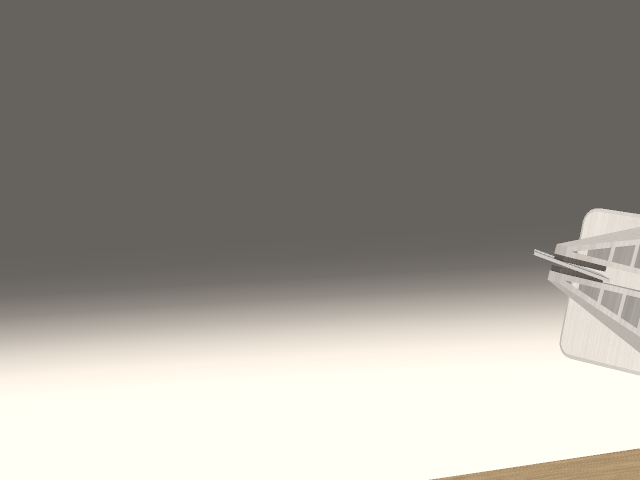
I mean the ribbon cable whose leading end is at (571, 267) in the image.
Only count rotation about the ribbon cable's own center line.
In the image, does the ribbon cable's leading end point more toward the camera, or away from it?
toward
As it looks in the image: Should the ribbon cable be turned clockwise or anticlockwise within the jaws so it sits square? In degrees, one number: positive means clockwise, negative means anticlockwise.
-6
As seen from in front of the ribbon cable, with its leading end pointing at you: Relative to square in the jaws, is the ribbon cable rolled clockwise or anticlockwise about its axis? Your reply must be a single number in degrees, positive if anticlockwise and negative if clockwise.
-6
